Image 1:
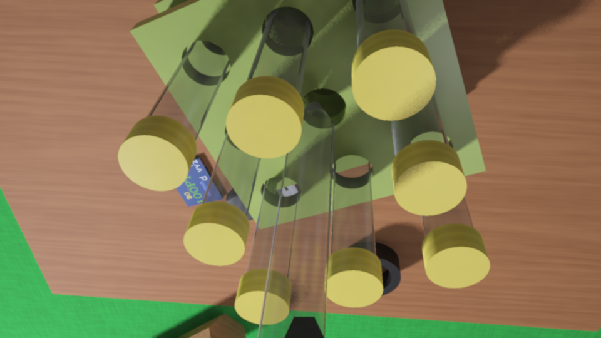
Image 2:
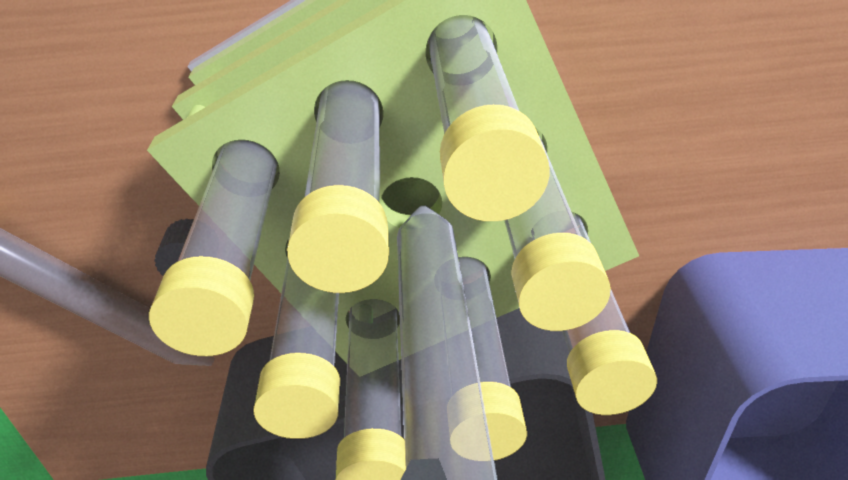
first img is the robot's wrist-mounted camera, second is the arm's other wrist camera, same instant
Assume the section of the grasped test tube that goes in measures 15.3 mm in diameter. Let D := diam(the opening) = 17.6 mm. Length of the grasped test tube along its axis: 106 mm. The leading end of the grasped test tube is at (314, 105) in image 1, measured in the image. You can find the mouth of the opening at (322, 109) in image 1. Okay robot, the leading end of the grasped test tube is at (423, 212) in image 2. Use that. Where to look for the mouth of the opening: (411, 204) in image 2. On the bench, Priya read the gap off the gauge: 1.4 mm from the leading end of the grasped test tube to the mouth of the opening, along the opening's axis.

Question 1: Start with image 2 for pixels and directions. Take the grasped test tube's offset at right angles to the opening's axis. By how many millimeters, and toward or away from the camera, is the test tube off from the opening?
2 mm away from the camera.

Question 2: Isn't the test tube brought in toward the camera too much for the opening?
No

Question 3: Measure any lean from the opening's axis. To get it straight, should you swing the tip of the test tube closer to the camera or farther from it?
closer

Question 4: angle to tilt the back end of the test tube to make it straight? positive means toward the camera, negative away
-4°
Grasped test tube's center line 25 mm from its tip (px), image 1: (310, 148)
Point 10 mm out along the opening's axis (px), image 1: (321, 123)
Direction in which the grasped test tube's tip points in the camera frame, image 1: [0.07, -0.66, 0.75]
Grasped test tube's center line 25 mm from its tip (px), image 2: (428, 262)
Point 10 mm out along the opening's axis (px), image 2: (412, 224)
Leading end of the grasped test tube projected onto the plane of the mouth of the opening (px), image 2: (422, 209)
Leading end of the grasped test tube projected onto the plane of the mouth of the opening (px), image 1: (314, 103)
